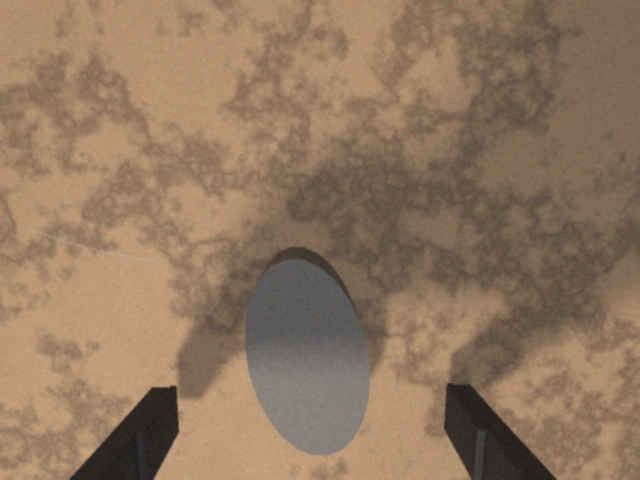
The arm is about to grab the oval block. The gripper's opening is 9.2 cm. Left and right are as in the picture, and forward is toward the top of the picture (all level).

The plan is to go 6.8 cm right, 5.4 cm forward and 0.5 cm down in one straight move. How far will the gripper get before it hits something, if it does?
About 3.2 cm
